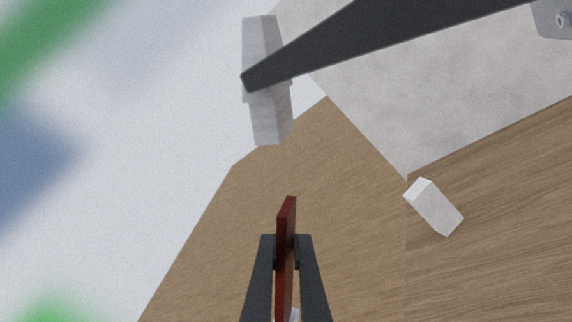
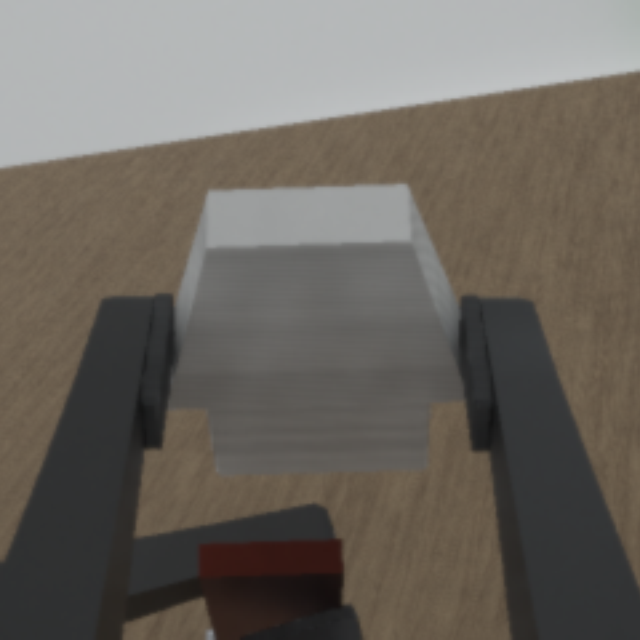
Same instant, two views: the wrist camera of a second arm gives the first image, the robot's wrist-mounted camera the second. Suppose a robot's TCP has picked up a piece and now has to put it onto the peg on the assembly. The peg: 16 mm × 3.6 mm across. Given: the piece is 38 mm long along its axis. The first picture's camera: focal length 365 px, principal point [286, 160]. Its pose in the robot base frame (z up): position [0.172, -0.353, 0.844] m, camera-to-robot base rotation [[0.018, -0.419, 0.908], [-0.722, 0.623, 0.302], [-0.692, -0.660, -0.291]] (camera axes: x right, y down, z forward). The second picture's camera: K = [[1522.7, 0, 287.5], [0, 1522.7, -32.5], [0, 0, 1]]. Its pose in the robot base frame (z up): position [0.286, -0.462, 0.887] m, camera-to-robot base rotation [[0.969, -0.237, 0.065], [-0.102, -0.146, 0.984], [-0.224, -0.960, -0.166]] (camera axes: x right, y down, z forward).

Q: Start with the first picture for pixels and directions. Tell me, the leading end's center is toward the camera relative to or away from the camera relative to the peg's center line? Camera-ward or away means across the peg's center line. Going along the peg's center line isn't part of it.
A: Away

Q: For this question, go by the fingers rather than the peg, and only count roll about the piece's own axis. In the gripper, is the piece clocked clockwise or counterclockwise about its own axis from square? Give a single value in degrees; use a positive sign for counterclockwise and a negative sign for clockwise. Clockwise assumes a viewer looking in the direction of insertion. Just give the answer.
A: 1

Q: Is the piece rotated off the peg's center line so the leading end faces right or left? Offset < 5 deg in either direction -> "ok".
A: Right
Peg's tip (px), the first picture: [287, 205]
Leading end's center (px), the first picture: [275, 135]
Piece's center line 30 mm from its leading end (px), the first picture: [263, 43]
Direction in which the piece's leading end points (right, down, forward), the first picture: [0.12, 0.93, 0.34]
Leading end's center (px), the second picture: [321, 433]
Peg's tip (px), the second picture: [270, 558]
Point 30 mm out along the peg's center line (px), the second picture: [261, 472]
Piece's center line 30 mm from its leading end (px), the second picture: [311, 269]
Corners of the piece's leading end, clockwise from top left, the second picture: [218, 397], [422, 391], [428, 471], [216, 477]
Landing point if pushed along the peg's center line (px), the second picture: [321, 502]
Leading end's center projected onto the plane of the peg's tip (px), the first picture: [274, 196]

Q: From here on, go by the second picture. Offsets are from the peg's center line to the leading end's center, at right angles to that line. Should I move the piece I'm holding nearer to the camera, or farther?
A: I should move it nearer.
